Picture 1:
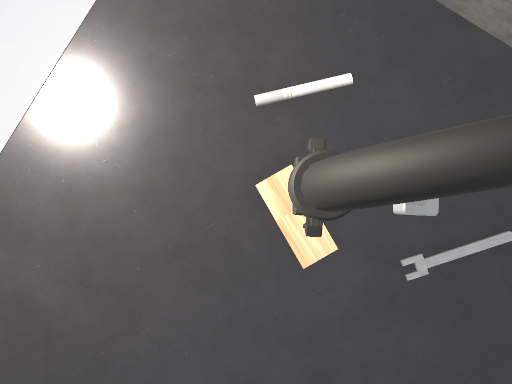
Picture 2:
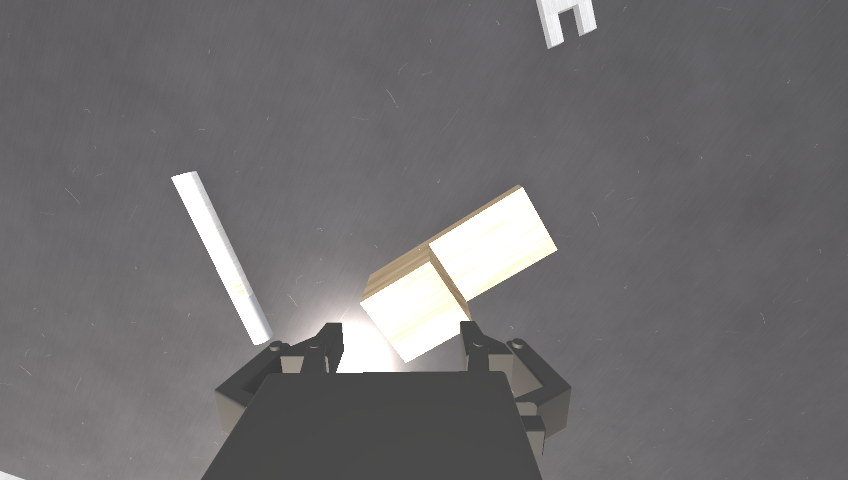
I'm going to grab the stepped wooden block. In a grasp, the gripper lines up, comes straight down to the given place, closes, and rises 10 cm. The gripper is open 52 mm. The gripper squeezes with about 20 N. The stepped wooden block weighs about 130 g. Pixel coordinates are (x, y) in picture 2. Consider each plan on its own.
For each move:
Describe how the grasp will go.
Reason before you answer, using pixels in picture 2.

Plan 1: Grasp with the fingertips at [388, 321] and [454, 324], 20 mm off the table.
Way in: a finger hits the stepped wooden block at [383, 333].
Answer: A finger hits the stepped wooden block on the way in.

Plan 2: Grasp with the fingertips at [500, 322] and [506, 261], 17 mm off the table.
Way in: clear.
Between the pads: nothing. They close 4 mm short of it.
Answer: The fingers miss it, and close on air.
